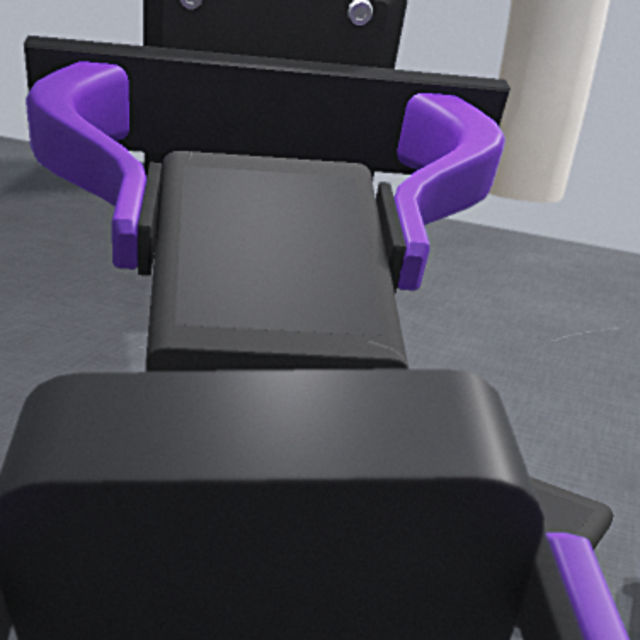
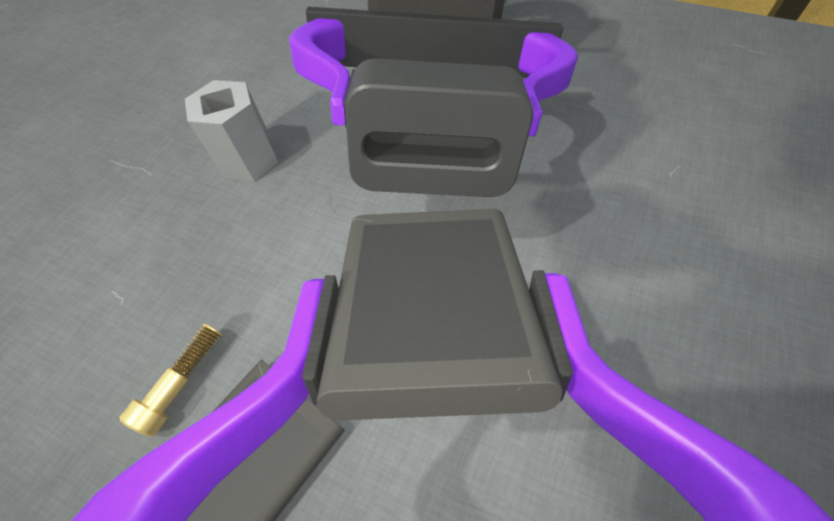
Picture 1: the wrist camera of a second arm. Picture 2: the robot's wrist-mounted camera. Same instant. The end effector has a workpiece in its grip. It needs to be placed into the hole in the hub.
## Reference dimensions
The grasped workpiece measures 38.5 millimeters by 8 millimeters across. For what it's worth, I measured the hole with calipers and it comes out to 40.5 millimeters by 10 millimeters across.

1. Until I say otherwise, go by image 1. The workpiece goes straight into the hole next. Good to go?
Not yet. Tilt the workpiece's rear end 9° away from the camera, pivoting on its leading end. Roll it 6° clockwise, as seen from its rear end. Move the workpiece 1 mm left and 3 mm towards the camera. Then push it straight in.
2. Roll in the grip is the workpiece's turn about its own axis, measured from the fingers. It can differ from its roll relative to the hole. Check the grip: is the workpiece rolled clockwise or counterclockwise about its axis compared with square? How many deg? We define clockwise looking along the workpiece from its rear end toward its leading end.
0°
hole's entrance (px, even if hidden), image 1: (272, 500)
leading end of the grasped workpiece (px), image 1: (278, 374)
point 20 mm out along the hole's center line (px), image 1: (270, 399)
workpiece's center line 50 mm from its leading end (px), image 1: (267, 181)
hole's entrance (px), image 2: (432, 151)
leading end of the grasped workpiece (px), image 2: (427, 224)
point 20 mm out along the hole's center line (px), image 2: (433, 193)
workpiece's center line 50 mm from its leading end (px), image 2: (438, 393)
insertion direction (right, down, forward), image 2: [0.01, -0.73, 0.69]
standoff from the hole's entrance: 29 mm
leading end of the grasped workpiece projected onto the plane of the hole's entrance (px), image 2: (427, 158)
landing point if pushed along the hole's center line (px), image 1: (283, 515)
